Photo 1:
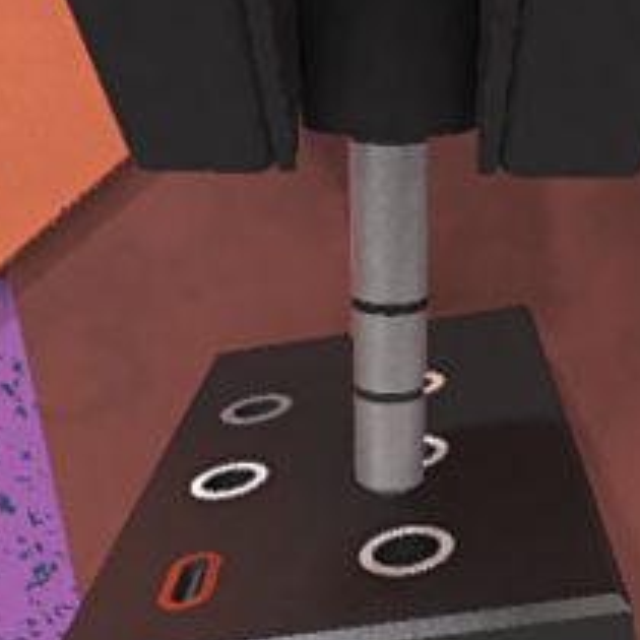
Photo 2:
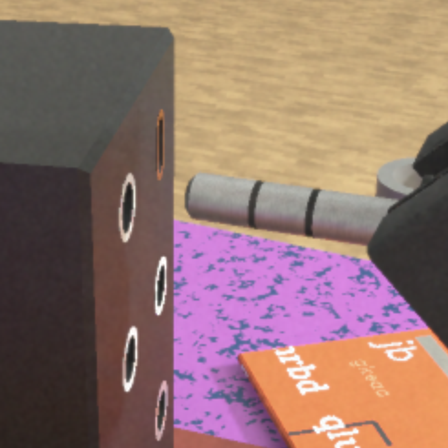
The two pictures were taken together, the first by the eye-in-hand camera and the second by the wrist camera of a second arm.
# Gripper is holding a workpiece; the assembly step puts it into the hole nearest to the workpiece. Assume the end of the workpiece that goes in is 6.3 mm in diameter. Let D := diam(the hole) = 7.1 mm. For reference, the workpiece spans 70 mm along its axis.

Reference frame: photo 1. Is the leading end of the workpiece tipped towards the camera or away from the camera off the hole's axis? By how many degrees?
Away, 1 degree
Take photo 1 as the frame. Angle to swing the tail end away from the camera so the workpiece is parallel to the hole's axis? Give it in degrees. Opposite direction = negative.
1
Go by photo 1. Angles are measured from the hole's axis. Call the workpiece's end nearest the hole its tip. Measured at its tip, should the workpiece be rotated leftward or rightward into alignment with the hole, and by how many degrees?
Rightward, 10°
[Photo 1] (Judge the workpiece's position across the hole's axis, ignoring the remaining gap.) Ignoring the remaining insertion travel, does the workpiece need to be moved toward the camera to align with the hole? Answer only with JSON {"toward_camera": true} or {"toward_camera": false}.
{"toward_camera": false}
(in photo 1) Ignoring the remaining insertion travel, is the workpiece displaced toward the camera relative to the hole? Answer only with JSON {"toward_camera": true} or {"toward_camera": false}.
{"toward_camera": true}
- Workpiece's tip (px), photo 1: (389, 484)
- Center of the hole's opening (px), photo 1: (406, 550)
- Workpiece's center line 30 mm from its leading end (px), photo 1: (389, 126)
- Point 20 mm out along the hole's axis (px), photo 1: (370, 356)
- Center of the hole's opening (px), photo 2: (127, 207)
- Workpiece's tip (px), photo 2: (190, 194)
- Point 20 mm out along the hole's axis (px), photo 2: (275, 219)
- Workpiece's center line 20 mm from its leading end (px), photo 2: (338, 216)
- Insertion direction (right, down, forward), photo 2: [-0.97, -0.09, 0.24]
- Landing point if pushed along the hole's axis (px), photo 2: (127, 190)
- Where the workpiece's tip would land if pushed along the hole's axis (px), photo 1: (404, 562)
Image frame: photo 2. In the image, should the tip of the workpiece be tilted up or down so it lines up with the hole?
down
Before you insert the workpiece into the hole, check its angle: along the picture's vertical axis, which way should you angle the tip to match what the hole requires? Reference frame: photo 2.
Down
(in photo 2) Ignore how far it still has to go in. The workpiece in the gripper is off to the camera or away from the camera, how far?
To the camera, 1.0 mm.
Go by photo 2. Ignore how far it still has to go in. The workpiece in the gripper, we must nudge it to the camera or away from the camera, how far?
Away from the camera, 1.0 mm.
